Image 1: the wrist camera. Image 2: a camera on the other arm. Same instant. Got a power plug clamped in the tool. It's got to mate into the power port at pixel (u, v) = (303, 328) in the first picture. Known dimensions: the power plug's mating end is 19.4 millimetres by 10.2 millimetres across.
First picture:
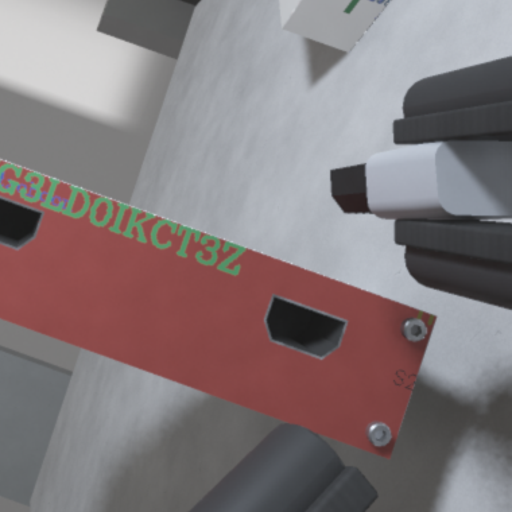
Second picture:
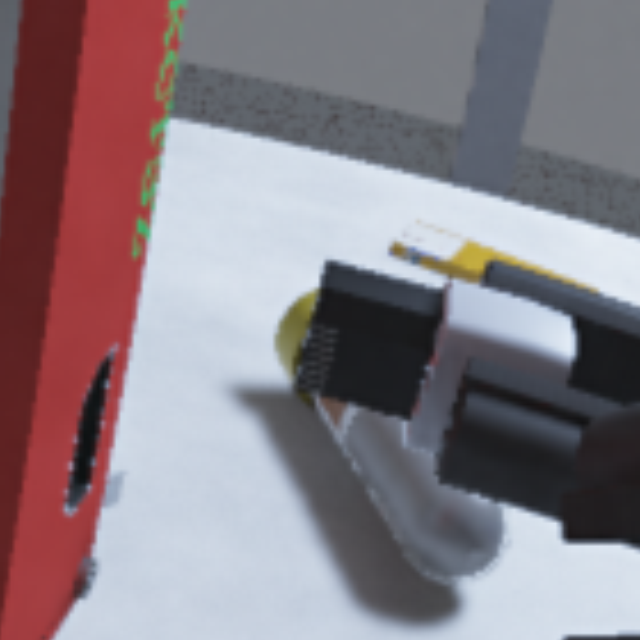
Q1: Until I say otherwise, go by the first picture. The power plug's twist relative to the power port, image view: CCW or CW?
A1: CCW
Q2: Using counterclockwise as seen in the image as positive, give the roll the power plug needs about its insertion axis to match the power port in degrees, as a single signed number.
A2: -19
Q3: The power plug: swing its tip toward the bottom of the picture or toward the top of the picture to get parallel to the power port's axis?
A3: Up
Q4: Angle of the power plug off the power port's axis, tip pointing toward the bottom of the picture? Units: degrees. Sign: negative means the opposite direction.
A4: 6
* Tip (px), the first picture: (371, 192)
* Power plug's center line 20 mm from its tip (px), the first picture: (434, 185)
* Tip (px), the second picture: (308, 331)
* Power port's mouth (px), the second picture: (87, 438)
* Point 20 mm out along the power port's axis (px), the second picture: (243, 487)
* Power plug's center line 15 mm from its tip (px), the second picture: (409, 359)
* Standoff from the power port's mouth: 20.2 mm
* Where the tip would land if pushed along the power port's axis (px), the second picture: (173, 293)
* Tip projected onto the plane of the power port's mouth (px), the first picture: (326, 190)
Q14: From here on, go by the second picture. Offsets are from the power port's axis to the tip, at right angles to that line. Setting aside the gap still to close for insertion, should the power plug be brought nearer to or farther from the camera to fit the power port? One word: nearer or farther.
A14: nearer
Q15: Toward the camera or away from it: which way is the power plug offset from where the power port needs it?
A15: Away
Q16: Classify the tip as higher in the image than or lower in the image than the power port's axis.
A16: Higher
